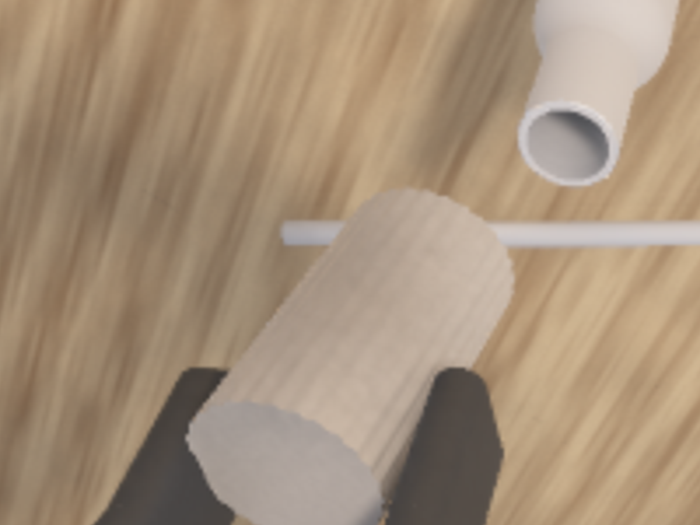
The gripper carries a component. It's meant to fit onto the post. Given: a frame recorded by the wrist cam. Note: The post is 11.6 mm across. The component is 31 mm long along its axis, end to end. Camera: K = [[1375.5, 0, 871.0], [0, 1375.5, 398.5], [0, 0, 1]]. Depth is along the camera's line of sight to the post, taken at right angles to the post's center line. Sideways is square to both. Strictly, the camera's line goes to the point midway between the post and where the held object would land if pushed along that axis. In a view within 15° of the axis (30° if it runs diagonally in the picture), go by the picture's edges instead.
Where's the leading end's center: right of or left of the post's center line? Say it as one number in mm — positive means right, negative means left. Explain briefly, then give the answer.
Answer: Leading end at (432, 259), post at (567, 145)
Gap along the axis ≈ 25.4 mm
Pushed straight on, it lands at (485, 124)
Its miss has a component of 85.4 px left
Scale that way ≈ 9.12 px/mm
Offset = 85.4 / 9.12 = 9.4 mm
Answer: -9.4
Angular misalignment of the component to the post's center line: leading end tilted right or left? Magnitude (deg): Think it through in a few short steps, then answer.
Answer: Leading end at (432, 259)
30 mm back along its center line: (290, 469)
If it were straight, that would be at (349, 475)
The difference has a component of 58.9 px left
At about 12.61 px/mm, that's 58.9 / 12.61 = 4.7 mm
Its rear end leans asin(4.7 / 30) = 9° that way, so its leading end points right
Answer: right, 9 degrees
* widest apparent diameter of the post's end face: 104 px
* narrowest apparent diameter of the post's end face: 83 px
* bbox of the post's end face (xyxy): [517, 101, 618, 187]
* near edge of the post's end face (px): (582, 105)
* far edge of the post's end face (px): (553, 184)
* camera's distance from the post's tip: 16.5 cm
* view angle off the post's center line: 34 degrees
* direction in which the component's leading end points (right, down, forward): [0.17, -0.66, 0.73]
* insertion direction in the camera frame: [0.00, -0.68, 0.73]
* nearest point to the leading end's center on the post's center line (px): (527, 282)
